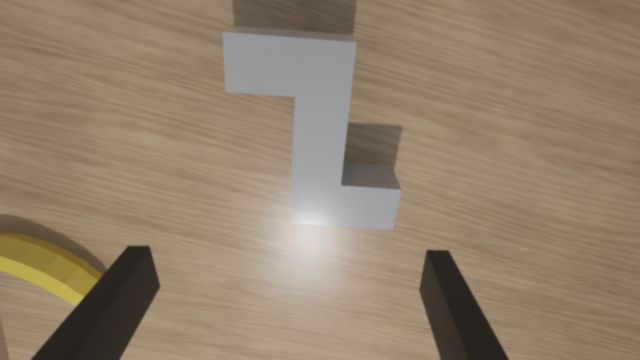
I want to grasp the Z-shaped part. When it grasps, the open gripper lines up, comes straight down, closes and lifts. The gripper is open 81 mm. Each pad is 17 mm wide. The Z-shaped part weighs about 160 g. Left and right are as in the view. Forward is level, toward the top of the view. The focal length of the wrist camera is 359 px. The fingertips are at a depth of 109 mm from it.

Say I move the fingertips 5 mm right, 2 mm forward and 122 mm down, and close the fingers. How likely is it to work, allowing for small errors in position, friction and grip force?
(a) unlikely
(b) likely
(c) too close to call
b

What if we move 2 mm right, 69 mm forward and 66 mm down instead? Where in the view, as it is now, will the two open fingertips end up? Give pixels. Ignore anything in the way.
[193, 6] and [409, 8]

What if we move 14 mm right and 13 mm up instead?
[187, 299] and [486, 304]
